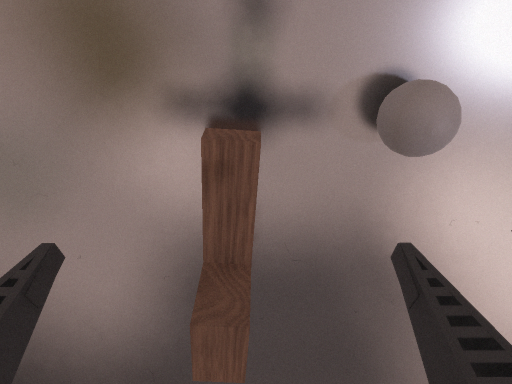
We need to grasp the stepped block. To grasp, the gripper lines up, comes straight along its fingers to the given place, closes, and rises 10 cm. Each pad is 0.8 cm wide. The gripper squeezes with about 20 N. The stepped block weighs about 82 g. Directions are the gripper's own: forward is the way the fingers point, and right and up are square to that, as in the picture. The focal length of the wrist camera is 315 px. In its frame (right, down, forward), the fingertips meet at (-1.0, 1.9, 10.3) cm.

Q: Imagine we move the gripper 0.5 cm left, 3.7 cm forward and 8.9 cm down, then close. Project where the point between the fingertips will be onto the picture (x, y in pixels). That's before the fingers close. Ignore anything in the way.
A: (233, 283)

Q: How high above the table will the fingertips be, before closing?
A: 2.9 cm

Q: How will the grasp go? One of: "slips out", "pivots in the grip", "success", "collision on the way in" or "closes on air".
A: success

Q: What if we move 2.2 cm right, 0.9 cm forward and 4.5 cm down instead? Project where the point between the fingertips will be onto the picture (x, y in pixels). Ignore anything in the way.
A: (283, 291)

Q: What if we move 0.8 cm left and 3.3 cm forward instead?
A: (213, 180)

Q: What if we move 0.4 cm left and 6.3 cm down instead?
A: (227, 328)

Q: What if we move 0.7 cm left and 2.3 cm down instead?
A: (211, 285)

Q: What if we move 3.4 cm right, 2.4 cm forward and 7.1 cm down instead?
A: (302, 288)

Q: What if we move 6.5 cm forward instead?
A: (236, 135)

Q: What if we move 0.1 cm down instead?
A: (227, 252)

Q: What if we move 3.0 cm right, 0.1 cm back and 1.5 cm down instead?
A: (312, 277)
